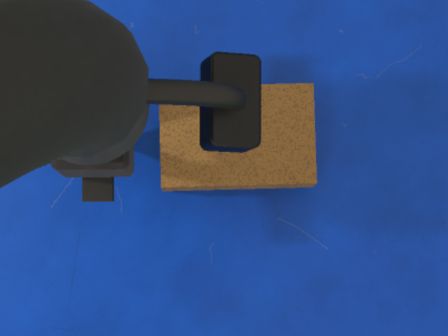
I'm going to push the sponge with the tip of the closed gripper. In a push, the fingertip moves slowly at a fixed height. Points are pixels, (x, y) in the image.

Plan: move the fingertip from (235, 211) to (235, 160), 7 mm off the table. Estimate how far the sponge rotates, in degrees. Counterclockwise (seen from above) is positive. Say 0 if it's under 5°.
0
